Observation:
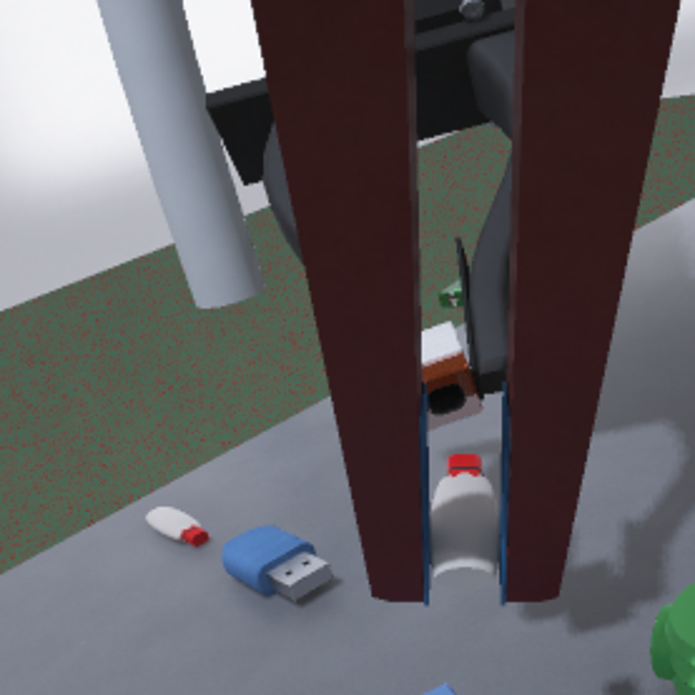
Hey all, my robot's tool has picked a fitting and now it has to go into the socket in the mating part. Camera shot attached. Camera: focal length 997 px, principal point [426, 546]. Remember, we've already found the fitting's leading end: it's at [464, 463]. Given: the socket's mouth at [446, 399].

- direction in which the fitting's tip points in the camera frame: [0.03, -0.54, 0.84]
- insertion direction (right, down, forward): [-0.10, -0.51, 0.85]
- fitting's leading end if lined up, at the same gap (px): [459, 442]
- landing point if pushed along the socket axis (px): [451, 419]
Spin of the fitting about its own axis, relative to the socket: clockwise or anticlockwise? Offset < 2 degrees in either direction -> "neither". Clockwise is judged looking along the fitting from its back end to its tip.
clockwise
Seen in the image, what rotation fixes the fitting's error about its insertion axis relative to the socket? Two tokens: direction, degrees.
anticlockwise 17.1
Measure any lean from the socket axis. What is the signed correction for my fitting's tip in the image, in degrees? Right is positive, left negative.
-7.9°
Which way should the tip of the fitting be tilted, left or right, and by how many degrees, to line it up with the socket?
Left, 7.9 degrees
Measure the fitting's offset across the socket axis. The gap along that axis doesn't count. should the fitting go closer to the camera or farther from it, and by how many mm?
closer to the camera, 4 mm
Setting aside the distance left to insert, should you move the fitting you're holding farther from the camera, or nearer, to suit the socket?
Nearer
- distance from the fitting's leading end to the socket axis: 4 mm
